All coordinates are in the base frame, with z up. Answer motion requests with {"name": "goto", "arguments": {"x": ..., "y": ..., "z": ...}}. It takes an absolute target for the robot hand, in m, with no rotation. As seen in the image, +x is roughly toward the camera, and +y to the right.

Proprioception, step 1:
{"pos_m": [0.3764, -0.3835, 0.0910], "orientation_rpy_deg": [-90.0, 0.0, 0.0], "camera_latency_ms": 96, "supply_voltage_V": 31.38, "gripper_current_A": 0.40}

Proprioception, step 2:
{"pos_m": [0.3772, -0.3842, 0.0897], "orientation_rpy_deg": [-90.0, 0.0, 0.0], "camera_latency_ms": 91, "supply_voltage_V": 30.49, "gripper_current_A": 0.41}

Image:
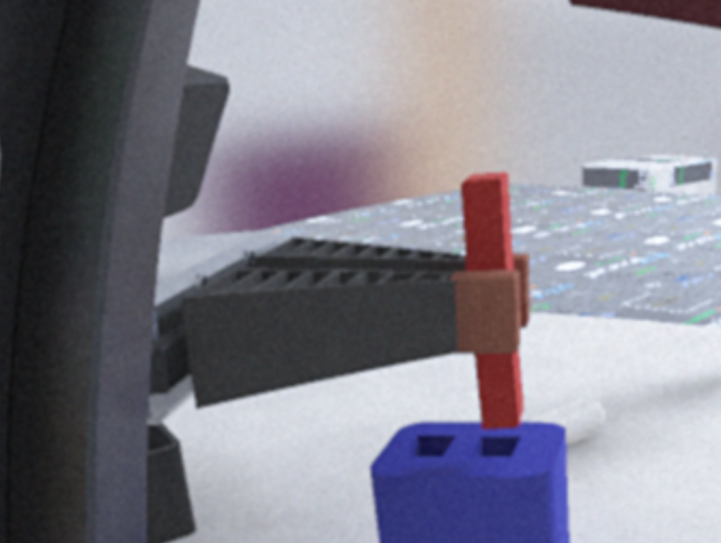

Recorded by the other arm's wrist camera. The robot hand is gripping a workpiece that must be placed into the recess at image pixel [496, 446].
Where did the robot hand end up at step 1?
[0.3764, -0.3835, 0.0910]
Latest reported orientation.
[-90.0, 0.0, 0.0]
